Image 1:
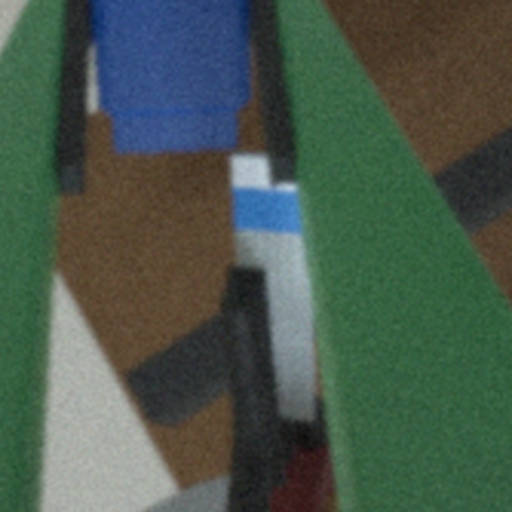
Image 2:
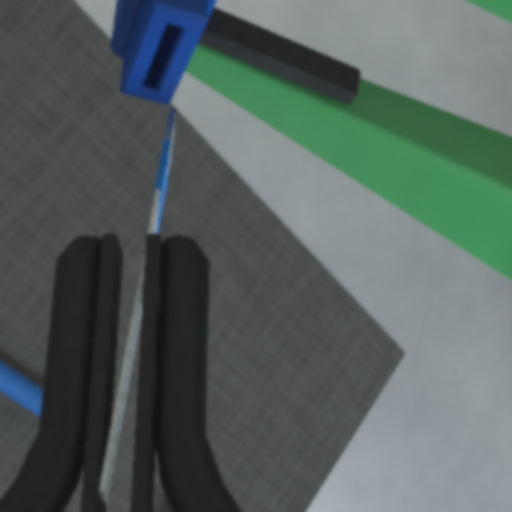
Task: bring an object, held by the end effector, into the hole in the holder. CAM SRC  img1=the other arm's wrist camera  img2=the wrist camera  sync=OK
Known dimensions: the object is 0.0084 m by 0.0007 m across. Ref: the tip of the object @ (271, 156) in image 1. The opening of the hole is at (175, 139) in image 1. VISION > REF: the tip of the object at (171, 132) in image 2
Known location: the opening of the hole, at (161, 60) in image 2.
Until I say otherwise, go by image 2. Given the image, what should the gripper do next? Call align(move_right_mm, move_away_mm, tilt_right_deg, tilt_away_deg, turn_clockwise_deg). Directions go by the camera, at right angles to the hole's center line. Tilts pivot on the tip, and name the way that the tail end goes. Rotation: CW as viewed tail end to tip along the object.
align(-1.6, -10.6, 4, -1, 13)
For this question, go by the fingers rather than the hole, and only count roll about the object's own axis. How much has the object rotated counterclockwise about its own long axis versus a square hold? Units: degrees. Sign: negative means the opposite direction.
-8.3
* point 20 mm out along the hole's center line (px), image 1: (181, 288)
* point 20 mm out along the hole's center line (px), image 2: (143, 241)
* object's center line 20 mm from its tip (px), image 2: (139, 300)
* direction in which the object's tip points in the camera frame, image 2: [0.10, -0.87, 0.49]
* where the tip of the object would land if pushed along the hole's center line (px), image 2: (171, 131)
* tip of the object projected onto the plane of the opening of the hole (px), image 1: (271, 154)
